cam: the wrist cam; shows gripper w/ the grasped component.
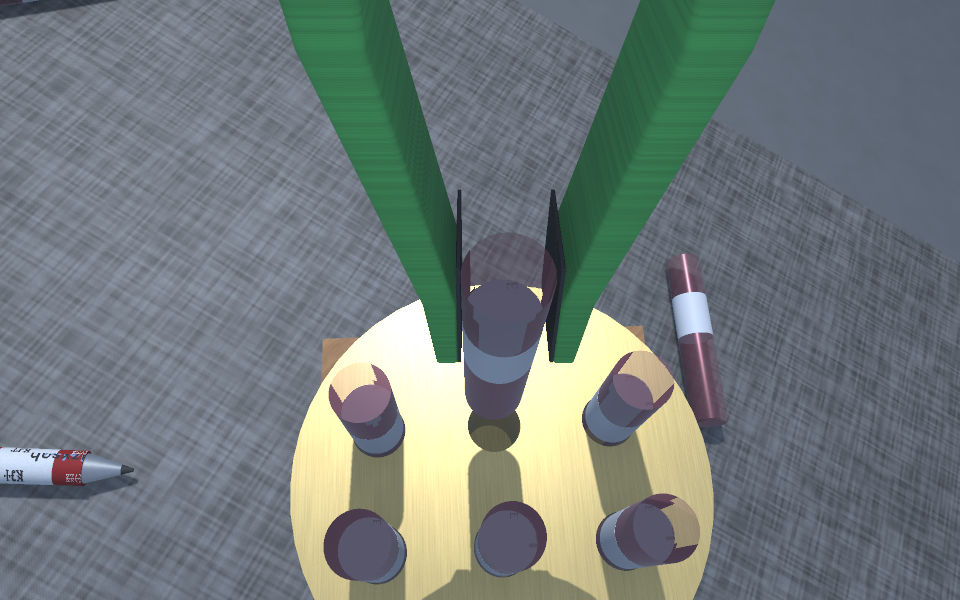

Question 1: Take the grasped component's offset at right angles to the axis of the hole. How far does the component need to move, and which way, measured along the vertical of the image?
2.7 mm toward the bottom

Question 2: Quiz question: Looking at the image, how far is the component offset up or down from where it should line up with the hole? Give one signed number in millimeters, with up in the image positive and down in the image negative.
+2.7 mm

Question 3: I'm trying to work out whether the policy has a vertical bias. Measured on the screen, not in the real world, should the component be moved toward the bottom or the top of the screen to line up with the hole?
Bottom

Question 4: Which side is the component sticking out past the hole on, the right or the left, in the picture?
left

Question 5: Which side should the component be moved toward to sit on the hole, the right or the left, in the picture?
right

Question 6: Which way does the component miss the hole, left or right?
left

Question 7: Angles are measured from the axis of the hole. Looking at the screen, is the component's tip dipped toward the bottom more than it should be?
No

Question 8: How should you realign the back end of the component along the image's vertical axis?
Tilt it up
